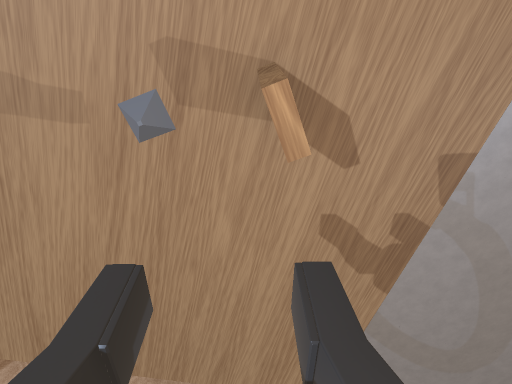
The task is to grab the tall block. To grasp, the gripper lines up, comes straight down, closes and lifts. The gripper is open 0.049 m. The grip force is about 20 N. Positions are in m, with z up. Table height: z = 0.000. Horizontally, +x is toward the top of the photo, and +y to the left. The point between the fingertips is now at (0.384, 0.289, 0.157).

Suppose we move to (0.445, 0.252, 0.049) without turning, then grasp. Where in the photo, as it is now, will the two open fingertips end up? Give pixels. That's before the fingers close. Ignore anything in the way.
(253, 63) and (340, 63)

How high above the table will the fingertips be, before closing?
0.049 m

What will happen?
It's held firmly, and lifts cleanly.

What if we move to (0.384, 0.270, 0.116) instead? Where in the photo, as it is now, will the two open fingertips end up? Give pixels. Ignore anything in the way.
(215, 221) and (321, 220)

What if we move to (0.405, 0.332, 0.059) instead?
(116, 138) and (200, 138)

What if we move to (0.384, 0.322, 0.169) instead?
(26, 320) and (189, 318)

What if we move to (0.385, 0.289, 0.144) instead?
(157, 260) and (288, 258)

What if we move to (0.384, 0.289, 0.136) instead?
(164, 248) and (285, 246)

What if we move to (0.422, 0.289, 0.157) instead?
(126, 188) and (300, 187)

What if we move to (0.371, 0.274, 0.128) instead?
(206, 260) and (316, 258)
